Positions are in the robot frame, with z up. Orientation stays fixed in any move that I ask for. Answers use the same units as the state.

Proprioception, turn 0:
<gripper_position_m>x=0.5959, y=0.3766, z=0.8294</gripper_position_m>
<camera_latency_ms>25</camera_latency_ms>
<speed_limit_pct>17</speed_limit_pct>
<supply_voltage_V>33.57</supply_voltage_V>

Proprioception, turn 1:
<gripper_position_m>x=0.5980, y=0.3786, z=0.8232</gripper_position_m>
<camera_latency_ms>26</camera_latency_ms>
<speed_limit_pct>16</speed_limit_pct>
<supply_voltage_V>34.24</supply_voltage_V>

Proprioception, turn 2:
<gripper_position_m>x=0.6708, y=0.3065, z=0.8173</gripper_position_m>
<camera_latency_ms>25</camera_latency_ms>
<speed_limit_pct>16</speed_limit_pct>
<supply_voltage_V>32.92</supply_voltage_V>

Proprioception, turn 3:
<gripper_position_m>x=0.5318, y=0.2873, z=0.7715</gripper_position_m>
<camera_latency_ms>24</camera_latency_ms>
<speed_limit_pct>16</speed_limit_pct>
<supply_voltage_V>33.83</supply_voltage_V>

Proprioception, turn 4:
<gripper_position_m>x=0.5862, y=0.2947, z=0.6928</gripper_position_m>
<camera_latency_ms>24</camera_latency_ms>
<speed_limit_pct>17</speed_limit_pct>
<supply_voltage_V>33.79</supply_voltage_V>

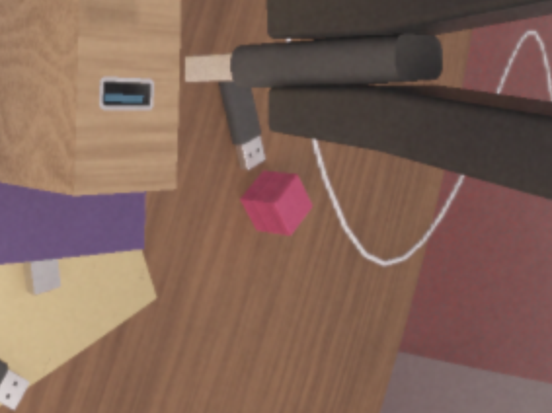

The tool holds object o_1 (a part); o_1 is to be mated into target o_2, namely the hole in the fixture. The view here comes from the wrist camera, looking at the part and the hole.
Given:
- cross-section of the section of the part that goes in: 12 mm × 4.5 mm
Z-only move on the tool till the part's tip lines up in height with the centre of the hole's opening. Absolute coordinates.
x=0.5862, y=0.2947, z=0.6717
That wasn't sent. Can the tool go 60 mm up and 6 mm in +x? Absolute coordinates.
x=0.5922, y=0.2947, z=0.7528
